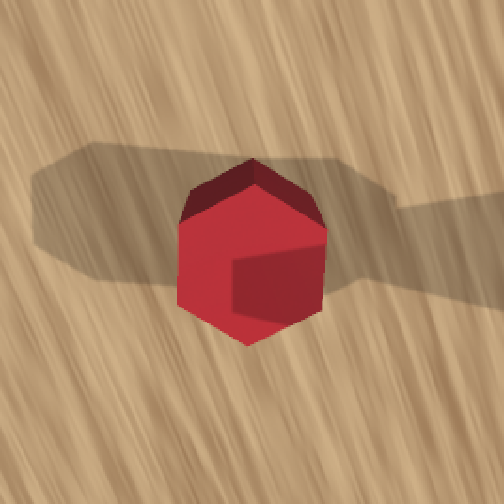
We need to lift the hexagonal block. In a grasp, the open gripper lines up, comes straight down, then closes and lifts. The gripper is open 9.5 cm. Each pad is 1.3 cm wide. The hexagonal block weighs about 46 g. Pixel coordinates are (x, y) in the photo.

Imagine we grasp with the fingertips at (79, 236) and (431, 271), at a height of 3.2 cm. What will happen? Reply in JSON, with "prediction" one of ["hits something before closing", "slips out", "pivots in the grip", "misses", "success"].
{"prediction": "success"}
